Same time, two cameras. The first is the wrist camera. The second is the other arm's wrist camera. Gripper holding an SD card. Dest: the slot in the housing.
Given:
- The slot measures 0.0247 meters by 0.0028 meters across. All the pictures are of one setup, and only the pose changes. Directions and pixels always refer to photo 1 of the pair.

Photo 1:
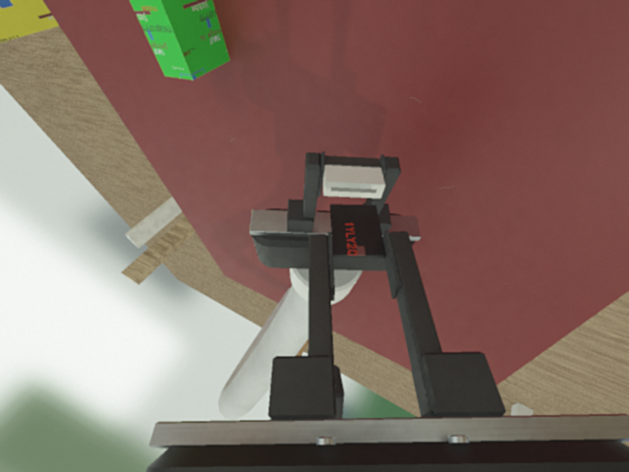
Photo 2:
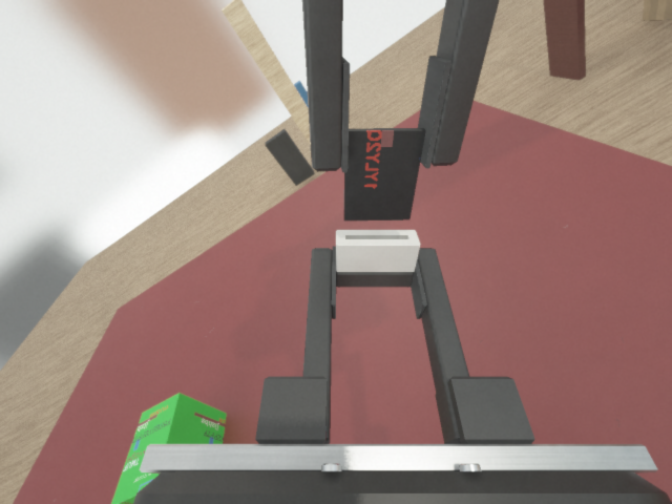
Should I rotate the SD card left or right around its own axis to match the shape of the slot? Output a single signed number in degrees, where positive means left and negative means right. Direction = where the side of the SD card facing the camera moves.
-2

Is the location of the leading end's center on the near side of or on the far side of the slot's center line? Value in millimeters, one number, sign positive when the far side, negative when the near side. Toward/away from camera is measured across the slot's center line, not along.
1.6

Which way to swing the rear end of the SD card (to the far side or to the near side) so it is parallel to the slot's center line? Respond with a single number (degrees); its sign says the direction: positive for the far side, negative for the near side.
1

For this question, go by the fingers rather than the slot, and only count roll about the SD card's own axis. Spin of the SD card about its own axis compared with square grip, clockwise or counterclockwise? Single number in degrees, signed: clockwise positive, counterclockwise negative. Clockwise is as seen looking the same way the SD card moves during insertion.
5

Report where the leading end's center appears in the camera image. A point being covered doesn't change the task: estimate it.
(352, 205)

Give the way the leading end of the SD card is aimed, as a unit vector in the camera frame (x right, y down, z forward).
[-0.01, -0.77, 0.64]

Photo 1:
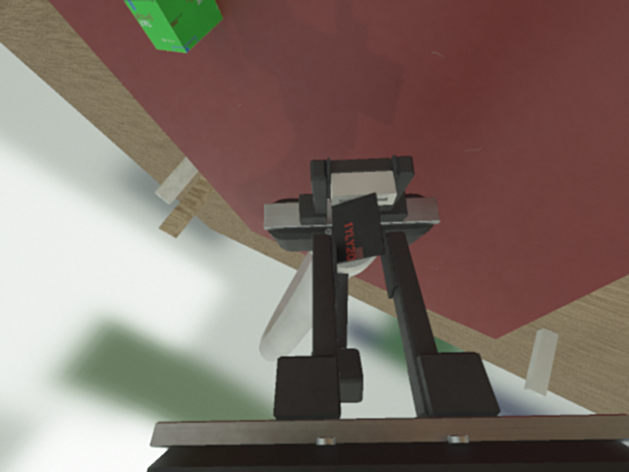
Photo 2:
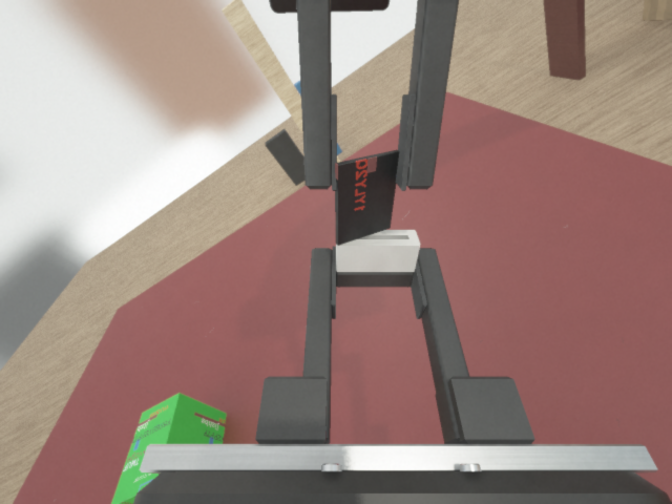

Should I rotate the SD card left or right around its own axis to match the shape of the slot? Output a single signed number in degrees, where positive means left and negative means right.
-28

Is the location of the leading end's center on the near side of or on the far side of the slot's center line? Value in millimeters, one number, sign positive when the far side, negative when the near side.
-1.7

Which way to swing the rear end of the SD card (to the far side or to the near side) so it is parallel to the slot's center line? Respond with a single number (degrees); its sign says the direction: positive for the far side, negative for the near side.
0

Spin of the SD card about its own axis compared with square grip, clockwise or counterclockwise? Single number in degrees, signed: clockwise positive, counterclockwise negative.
-28

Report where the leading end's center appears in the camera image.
(353, 199)

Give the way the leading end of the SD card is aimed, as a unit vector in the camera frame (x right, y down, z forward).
[-0.02, -0.89, 0.46]

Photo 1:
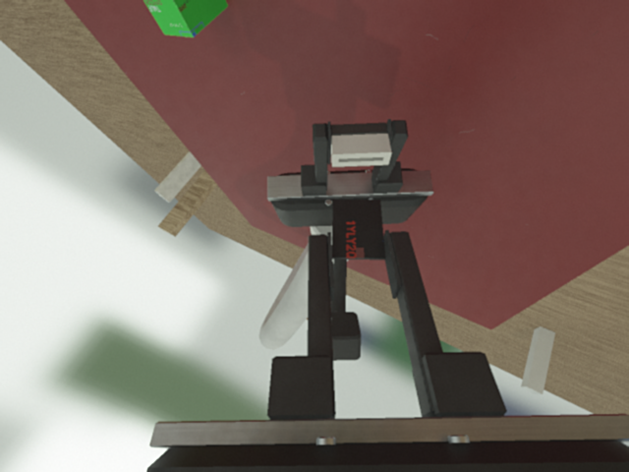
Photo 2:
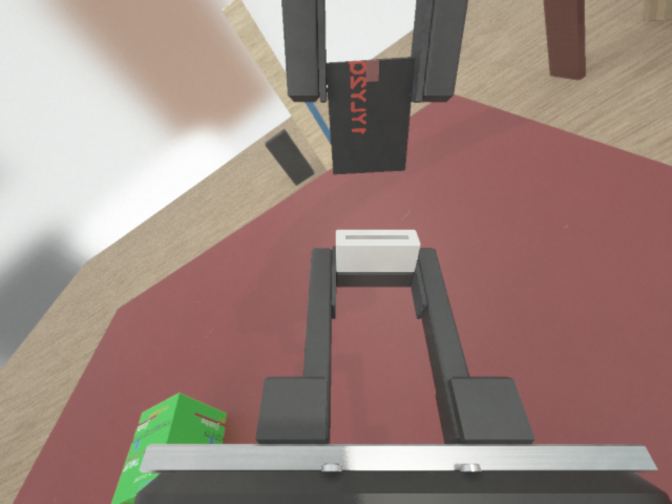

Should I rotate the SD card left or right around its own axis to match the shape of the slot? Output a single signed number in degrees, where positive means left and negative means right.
0

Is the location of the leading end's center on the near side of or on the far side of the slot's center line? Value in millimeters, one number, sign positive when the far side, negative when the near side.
-1.4

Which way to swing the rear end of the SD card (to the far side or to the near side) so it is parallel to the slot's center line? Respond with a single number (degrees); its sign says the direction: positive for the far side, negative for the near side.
2

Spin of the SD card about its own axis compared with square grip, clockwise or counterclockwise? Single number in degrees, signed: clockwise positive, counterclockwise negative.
0

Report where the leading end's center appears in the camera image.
(356, 200)

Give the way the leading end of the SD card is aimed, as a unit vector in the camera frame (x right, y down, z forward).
[0.04, -0.88, 0.48]

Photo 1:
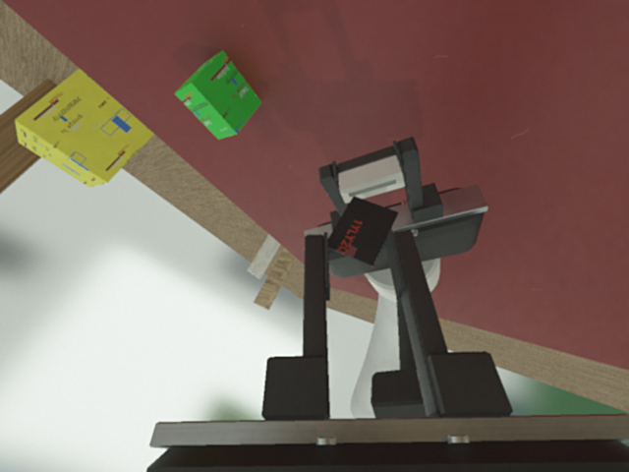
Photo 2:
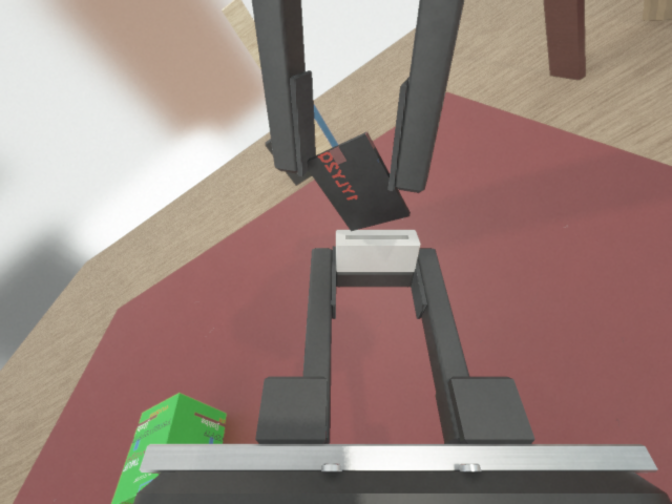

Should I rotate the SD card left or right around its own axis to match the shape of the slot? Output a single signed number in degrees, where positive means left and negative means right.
19

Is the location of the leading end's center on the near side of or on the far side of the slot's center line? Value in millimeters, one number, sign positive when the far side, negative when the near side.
3.0

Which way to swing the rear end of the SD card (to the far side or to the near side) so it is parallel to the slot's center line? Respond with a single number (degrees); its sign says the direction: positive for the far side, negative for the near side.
-1

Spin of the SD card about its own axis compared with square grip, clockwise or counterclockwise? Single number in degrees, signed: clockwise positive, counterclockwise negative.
-3

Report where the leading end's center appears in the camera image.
(375, 204)

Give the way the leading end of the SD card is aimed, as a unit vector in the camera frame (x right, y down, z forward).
[0.48, -0.77, 0.42]

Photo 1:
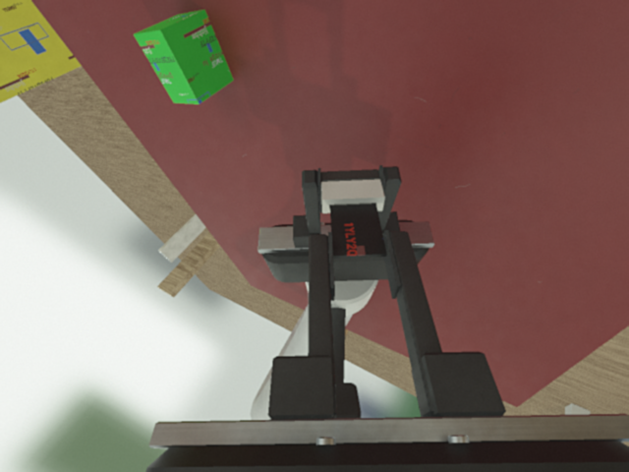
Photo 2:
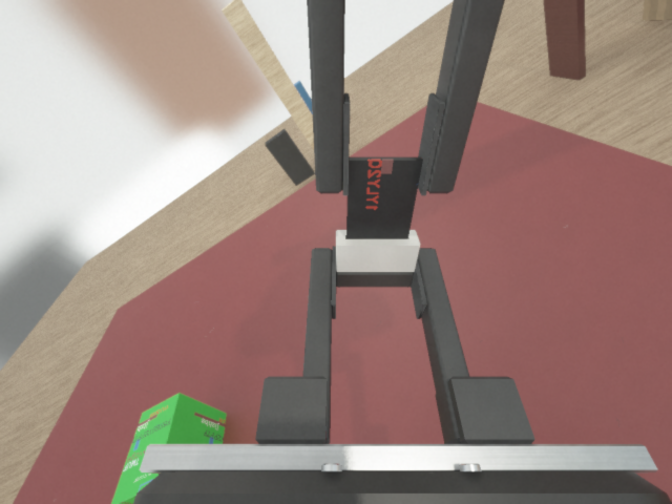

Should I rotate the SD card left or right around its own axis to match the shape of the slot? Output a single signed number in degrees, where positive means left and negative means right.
0

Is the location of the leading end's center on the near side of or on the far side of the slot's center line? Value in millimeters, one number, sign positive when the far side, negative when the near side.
0.0

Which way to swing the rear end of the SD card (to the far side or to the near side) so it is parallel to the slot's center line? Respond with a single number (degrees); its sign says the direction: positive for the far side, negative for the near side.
0

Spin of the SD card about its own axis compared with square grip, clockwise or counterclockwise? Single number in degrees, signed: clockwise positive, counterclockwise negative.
0

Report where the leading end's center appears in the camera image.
(352, 205)

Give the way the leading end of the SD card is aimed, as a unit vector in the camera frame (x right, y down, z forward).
[-0.01, -0.77, 0.64]

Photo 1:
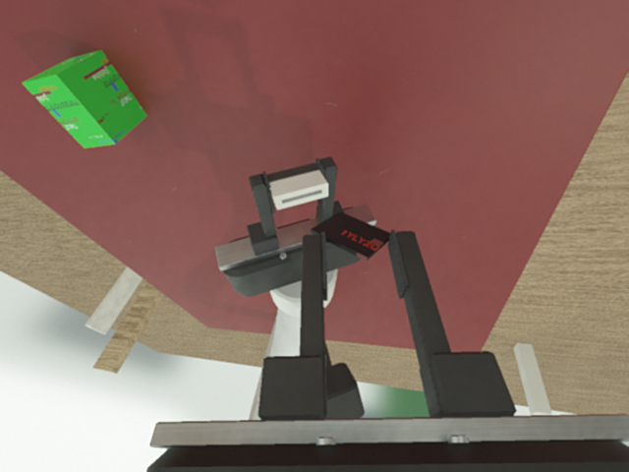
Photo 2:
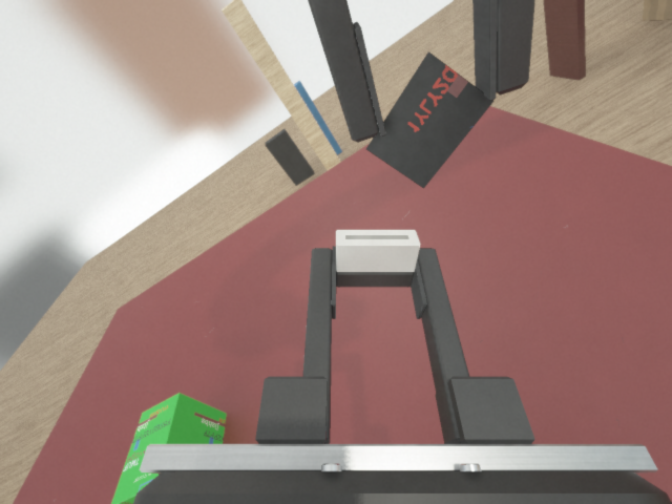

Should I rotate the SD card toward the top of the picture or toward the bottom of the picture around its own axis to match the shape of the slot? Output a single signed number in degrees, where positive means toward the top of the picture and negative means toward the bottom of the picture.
-12

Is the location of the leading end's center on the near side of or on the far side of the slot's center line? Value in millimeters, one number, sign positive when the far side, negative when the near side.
-1.7

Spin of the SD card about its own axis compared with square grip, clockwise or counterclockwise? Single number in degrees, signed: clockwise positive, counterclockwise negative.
7

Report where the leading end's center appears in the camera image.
(325, 221)

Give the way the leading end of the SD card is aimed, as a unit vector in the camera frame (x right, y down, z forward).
[-0.76, -0.38, 0.53]
